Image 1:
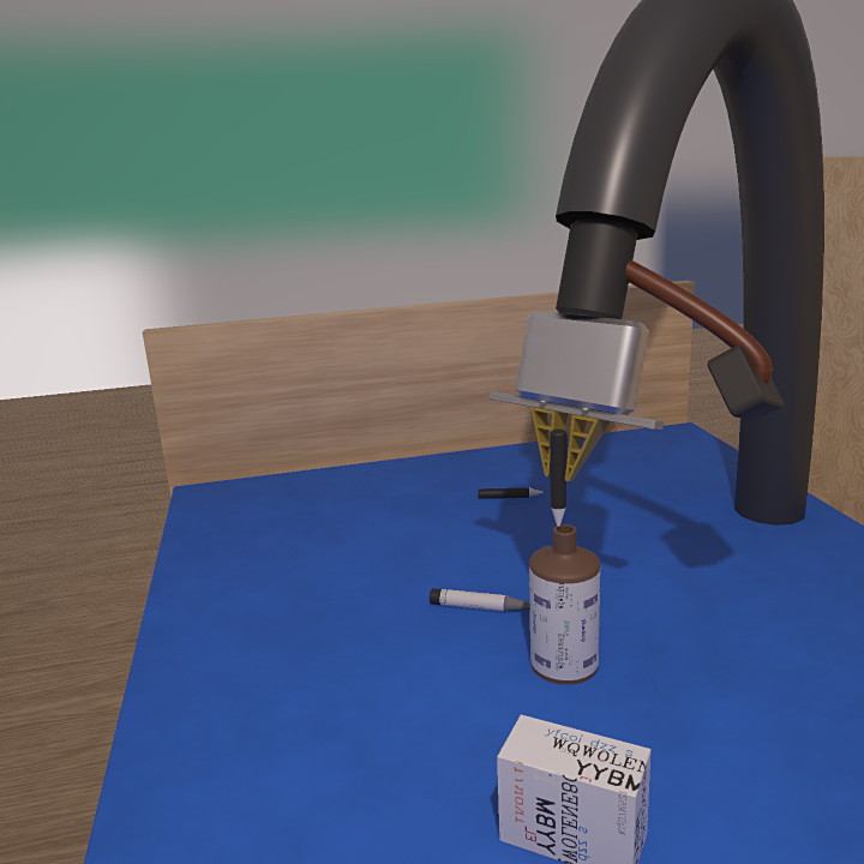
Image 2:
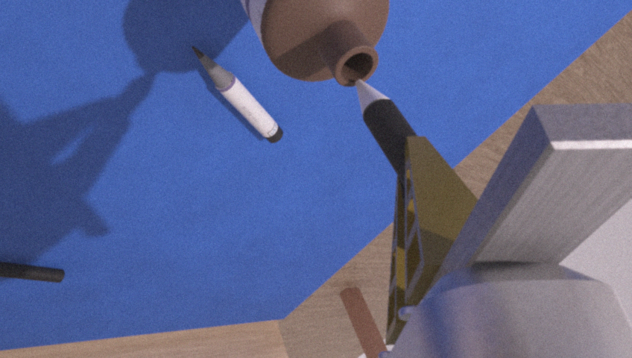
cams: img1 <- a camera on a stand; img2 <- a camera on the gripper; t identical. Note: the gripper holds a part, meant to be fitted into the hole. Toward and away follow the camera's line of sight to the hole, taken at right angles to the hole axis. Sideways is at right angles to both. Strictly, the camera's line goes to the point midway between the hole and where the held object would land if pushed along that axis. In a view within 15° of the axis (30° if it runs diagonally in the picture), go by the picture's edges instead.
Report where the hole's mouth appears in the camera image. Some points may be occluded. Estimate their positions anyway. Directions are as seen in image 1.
(564, 529)

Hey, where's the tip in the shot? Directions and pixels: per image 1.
(558, 525)

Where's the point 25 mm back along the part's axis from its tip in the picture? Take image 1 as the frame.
(558, 494)

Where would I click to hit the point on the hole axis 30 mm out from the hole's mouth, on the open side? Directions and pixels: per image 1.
(564, 491)

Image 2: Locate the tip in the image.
(358, 81)

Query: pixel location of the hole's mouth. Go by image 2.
(357, 67)

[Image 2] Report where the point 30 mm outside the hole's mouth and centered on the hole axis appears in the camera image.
(397, 126)

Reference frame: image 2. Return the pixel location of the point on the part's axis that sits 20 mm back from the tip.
(383, 119)

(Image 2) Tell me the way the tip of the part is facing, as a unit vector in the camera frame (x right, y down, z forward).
[-0.36, -0.75, 0.56]

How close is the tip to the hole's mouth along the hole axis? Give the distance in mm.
1.5 mm

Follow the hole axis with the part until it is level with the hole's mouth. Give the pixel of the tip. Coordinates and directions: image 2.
(356, 79)

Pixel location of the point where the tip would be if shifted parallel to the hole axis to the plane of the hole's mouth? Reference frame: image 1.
(558, 527)

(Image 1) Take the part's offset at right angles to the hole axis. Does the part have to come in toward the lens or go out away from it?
in

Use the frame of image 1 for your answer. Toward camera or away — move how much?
2.4 mm toward the camera.

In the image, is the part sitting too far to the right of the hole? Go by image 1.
No

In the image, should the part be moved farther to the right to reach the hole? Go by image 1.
Yes

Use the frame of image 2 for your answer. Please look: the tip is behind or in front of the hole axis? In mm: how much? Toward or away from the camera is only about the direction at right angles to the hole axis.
4.5 mm behind
